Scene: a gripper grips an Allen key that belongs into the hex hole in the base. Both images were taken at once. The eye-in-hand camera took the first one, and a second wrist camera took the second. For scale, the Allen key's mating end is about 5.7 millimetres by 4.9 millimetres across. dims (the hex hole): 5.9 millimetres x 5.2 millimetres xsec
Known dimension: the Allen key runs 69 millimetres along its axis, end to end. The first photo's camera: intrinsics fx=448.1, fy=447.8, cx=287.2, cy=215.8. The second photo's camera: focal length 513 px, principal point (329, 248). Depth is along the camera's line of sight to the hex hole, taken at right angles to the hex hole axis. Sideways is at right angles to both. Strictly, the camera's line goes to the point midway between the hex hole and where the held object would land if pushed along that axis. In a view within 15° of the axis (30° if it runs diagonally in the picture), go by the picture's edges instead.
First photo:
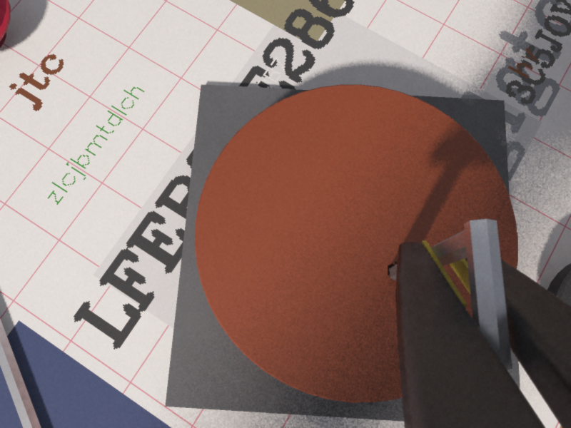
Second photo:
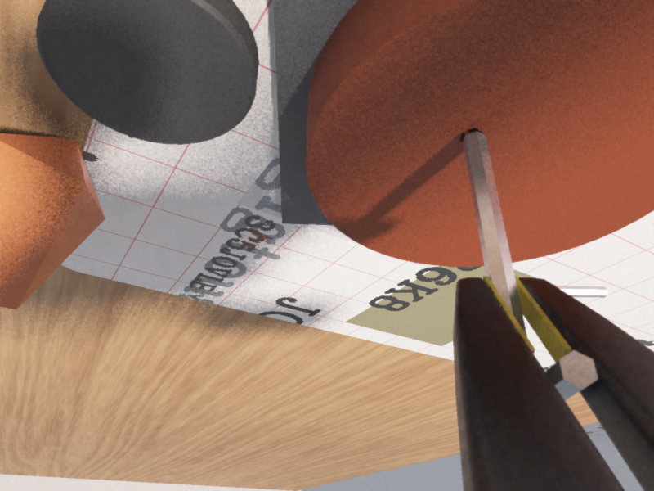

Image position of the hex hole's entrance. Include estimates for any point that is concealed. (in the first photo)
(395, 270)
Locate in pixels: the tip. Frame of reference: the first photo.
(396, 273)
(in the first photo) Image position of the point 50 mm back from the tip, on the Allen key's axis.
(450, 250)
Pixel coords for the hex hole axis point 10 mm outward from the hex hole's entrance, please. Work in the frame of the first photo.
(403, 266)
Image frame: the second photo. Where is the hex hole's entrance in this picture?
(471, 136)
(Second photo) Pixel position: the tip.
(473, 138)
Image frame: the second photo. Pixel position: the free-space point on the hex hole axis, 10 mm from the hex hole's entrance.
(477, 167)
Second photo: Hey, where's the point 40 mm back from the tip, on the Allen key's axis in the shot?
(501, 281)
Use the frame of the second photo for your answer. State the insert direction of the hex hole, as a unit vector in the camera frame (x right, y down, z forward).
[0.00, -0.86, 0.51]
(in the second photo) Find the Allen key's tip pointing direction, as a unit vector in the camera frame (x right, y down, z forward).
[0.00, -0.86, 0.51]
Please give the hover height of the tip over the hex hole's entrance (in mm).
2 mm
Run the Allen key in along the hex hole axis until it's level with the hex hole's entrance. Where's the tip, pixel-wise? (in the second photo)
(472, 133)
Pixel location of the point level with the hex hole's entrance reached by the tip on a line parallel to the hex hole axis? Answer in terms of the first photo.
(395, 273)
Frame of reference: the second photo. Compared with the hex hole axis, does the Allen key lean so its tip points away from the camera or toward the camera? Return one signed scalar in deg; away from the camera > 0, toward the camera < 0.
0
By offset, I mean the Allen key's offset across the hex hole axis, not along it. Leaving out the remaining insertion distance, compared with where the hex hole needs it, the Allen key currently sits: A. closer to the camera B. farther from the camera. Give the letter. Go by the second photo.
A
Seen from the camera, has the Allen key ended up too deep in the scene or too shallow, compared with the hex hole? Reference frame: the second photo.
Too shallow
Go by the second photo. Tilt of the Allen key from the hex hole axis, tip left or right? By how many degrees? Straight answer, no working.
0 degrees
